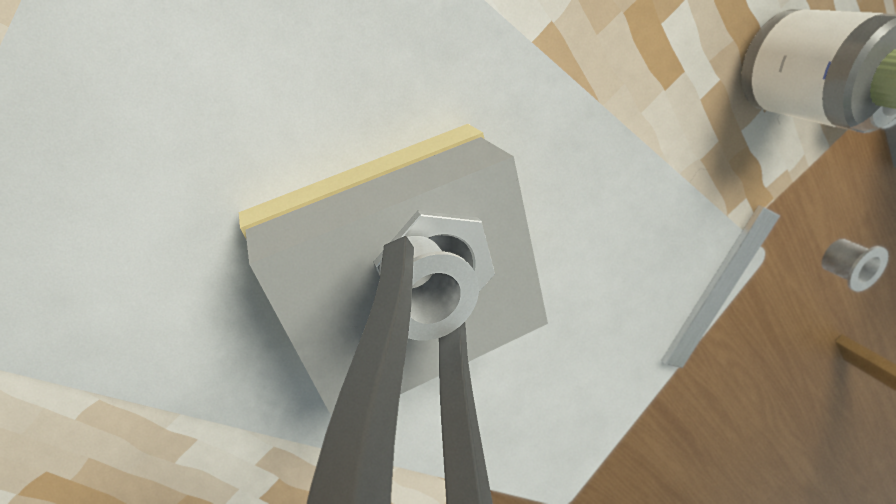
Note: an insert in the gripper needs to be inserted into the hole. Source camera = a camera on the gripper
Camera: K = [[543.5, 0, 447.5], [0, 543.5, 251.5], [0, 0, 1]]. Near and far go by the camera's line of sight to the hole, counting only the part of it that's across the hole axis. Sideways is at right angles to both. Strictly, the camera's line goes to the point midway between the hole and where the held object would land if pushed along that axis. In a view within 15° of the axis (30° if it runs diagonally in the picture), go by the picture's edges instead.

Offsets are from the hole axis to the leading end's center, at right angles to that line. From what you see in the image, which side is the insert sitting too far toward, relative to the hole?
The left
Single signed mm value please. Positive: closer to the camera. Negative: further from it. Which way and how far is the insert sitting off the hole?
10
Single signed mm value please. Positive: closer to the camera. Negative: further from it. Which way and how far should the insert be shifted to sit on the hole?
-10
